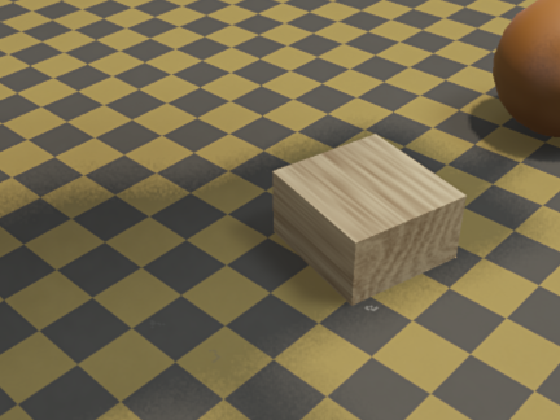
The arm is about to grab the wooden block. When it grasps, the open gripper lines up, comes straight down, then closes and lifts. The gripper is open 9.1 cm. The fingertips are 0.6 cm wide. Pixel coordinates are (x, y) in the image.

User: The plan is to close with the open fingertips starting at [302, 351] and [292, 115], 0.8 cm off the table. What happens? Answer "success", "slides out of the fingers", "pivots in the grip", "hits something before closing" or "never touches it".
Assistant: slides out of the fingers
